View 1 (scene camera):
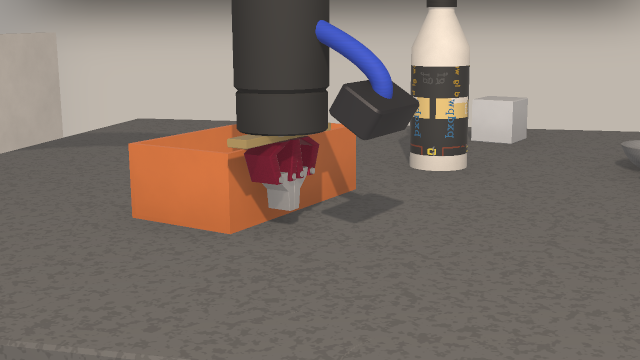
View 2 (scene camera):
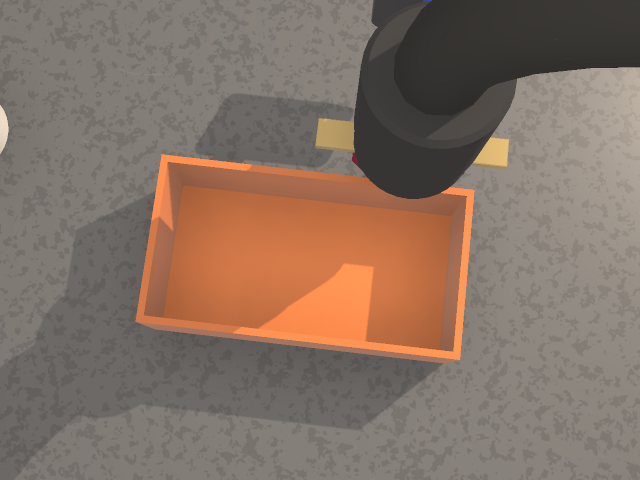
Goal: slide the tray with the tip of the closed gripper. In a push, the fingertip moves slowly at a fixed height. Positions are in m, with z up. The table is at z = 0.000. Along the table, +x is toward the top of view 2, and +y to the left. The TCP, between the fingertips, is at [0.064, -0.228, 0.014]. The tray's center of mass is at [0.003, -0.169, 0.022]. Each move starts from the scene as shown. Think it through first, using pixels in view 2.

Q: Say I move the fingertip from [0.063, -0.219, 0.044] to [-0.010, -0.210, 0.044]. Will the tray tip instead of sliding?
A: Center of mass: [308, 264]
Path: [391, 157] to [379, 280]
The push is 0.044 m up, and the edge of the base is 0.056 m past the center of mass.
Tipping takes table friction over about 1.3, and most tables have less.
Answer: No

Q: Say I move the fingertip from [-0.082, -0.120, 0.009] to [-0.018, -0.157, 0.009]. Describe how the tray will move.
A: Center of mass: [308, 264]
Path: [226, 407] to [289, 300]
The line of the push goes through the center of mass.
That leaves almost no lever to turn it.
Answer: It slides along with almost no turn.

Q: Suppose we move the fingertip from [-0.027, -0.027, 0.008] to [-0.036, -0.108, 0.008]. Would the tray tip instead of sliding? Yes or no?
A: Center of mass: [308, 264]
Path: [76, 315] to [207, 331]
The push is 0.008 m up, and the edge of the base is 0.097 m past the center of mass.
Tipping takes table friction over about 12.1, and most tables have less.
Answer: No

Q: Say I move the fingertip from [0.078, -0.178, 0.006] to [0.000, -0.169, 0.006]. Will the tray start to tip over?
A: Center of mass: [308, 264]
Path: [323, 151] to [308, 271]
The push is 0.006 m up, and the edge of the base is 0.048 m past the center of mass.
Tipping takes table friction over about 8.0, and most tables have less.
Answer: No.

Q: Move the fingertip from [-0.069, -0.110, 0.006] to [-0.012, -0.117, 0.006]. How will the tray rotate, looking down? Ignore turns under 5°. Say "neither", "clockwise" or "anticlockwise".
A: Center of mass: [308, 264]
Path: [210, 386] to [223, 292]
Looking along the push, its line passes 0.051 m left of the center of mass.
Pushing on the left turns it clockwise.
Answer: clockwise
